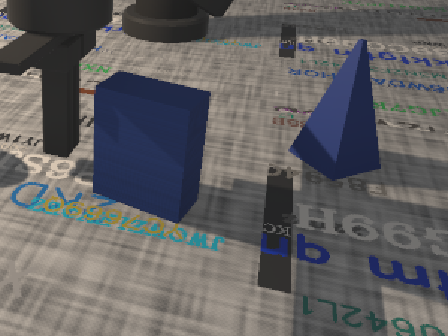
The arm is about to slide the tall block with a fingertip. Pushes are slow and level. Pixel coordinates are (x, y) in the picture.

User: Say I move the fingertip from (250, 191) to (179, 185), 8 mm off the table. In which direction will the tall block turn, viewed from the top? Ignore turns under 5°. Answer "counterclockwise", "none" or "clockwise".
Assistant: none
